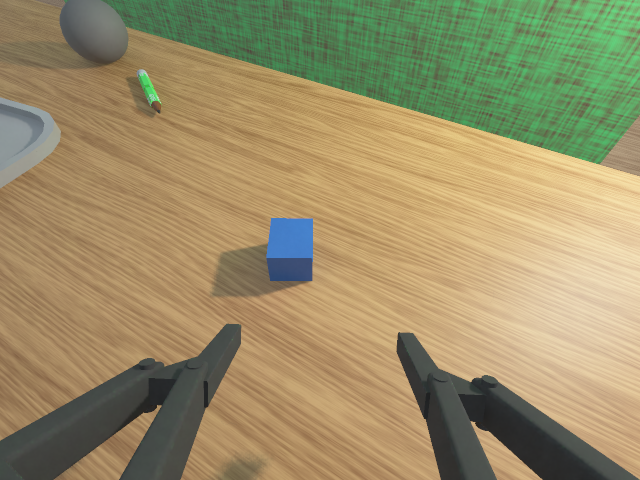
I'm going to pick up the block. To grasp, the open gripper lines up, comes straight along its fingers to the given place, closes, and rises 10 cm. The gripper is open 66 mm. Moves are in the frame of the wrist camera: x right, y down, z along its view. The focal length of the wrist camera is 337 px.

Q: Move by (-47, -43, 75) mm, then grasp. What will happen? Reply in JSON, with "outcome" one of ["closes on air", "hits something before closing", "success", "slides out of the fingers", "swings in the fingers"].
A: {"outcome": "hits something before closing"}

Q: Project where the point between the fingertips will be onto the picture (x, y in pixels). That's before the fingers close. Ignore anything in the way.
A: (247, 238)

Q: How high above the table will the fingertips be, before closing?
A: 18 mm

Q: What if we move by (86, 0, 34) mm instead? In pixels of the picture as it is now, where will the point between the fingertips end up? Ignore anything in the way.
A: (483, 319)

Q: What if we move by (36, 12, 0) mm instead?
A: (402, 365)
